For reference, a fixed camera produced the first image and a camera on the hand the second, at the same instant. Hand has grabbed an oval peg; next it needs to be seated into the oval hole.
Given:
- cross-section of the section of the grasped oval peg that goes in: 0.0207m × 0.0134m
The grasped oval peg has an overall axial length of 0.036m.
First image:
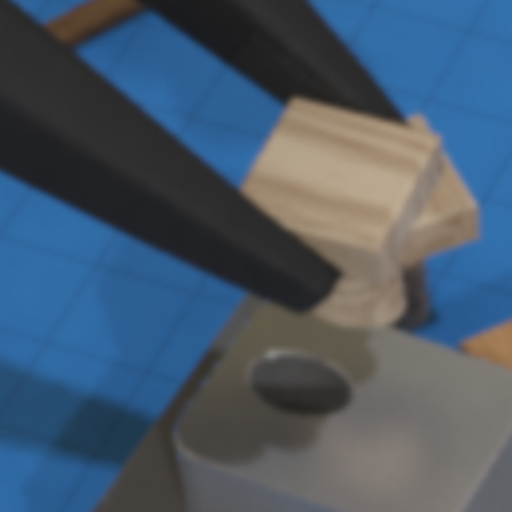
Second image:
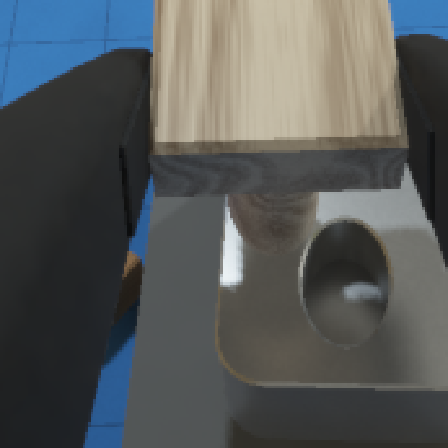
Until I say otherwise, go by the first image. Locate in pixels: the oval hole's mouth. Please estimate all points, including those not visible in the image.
(299, 383)
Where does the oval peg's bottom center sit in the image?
(351, 297)
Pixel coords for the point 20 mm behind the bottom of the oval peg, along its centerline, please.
(341, 226)
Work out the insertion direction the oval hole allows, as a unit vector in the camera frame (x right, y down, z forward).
[-0.01, 0.63, 0.77]
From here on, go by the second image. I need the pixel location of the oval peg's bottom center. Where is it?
(272, 191)
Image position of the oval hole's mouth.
(345, 279)
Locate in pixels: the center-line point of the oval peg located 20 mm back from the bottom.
(273, 115)
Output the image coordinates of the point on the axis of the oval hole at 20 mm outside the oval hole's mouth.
(349, 217)
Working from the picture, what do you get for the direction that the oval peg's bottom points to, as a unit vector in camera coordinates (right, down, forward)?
[-0.02, 0.60, 0.80]
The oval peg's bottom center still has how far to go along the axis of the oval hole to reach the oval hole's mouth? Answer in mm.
16 mm
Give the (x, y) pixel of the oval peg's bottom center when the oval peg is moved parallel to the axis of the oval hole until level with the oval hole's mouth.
(275, 240)
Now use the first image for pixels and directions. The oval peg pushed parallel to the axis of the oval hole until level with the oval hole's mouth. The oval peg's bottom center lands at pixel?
(357, 353)
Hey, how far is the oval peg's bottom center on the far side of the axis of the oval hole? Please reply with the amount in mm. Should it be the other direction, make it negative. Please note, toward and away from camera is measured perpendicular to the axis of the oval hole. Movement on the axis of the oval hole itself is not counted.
6
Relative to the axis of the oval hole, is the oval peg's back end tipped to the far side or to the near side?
Near side
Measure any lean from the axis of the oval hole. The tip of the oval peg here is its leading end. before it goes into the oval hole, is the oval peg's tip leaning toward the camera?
no
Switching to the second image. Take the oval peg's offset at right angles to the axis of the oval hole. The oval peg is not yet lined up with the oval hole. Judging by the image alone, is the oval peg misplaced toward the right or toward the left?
Toward the left
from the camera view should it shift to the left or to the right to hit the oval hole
to the right
